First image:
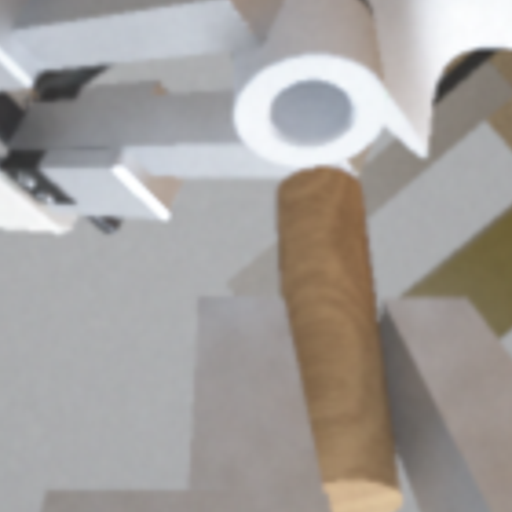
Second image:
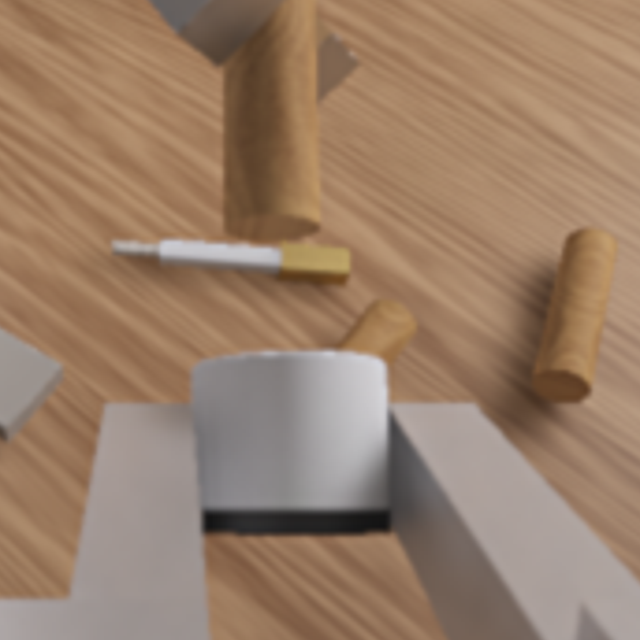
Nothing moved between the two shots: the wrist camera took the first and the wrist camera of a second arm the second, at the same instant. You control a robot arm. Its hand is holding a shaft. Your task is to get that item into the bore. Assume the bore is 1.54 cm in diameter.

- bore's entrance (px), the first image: (310, 114)
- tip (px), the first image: (318, 194)
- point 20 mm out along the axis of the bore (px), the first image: (317, 197)
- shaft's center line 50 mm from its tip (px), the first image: (343, 478)
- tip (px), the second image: (271, 229)
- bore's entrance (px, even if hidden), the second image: (286, 366)
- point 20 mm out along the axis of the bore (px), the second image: (284, 235)
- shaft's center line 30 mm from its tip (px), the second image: (268, 45)
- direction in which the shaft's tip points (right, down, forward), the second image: [0.00, 0.99, -0.16]
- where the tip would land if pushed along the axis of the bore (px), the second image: (274, 367)
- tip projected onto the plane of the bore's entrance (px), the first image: (311, 106)

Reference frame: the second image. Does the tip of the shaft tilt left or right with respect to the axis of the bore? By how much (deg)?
0°

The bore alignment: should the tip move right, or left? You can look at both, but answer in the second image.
right

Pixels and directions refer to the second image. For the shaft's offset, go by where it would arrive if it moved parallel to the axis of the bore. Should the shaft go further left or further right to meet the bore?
right
